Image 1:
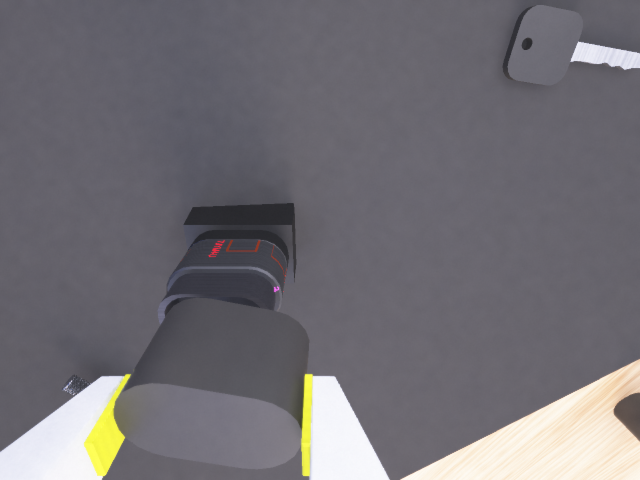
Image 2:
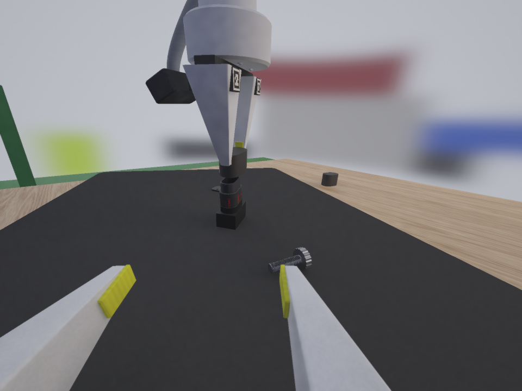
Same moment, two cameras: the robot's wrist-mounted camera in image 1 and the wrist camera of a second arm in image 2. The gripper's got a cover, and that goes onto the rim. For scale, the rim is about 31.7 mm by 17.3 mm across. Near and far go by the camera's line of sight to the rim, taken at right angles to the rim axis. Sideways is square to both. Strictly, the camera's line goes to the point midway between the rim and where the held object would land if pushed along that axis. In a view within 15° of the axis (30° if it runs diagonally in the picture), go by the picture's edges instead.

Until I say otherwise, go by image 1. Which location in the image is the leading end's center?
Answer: [237, 338]
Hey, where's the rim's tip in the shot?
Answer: [214, 319]
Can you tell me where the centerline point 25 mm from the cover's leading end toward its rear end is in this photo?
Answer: [210, 425]
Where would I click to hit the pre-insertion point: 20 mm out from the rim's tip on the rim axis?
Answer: [192, 374]
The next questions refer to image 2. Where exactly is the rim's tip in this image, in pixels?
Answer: [230, 179]
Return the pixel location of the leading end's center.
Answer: [233, 172]
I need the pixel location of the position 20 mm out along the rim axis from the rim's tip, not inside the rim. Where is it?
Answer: [229, 162]
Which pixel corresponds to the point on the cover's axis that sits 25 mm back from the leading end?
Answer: [233, 151]
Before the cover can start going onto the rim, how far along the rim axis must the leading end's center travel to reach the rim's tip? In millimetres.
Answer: 6.4 mm
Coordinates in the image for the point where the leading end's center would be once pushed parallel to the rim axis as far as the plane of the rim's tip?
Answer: [233, 177]
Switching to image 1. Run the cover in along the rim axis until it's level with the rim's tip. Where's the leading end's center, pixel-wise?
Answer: [242, 322]
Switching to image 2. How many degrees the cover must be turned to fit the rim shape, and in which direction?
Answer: 12° counterclockwise
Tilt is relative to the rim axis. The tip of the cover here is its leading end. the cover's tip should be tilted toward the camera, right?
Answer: yes
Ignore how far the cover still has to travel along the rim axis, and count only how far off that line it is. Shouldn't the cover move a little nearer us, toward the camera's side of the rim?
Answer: Yes
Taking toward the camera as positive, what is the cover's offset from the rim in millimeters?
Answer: -6.6 mm
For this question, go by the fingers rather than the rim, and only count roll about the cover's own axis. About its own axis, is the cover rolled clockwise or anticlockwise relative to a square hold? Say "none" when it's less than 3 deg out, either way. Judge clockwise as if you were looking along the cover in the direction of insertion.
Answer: Clockwise
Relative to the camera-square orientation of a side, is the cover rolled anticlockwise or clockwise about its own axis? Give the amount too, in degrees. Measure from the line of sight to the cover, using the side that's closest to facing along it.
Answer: Clockwise, 33 deg
